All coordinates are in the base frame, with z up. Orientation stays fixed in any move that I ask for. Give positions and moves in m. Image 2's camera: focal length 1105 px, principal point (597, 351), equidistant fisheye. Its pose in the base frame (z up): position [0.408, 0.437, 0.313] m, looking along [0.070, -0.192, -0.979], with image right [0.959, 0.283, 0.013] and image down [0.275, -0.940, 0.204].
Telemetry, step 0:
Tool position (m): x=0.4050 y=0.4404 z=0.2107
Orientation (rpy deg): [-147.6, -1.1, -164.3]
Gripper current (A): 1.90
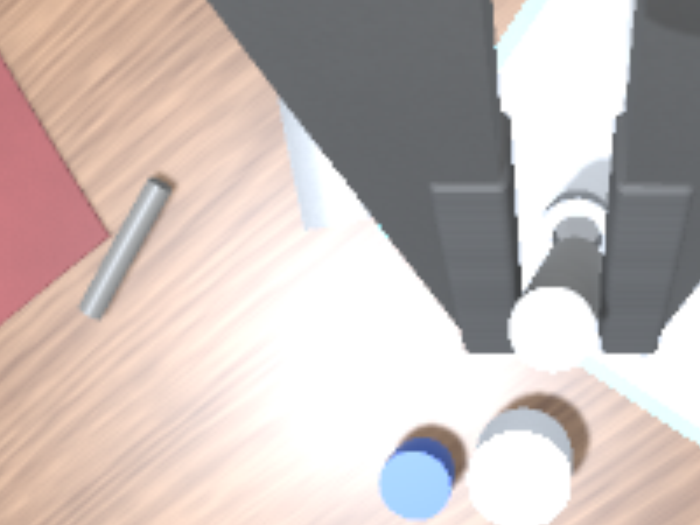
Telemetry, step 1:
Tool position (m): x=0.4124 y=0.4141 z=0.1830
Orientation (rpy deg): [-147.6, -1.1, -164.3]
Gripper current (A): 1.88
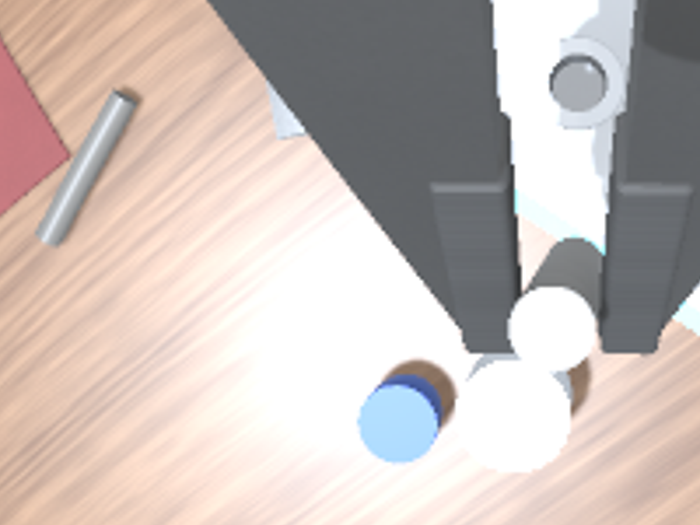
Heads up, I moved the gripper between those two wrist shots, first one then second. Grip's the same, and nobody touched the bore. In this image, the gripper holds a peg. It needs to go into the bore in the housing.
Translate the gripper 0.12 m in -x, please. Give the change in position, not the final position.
x=-0.1200 y=0.0000 z=0.0000

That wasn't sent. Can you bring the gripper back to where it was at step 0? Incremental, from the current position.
x=-0.0074 y=0.0263 z=0.0277
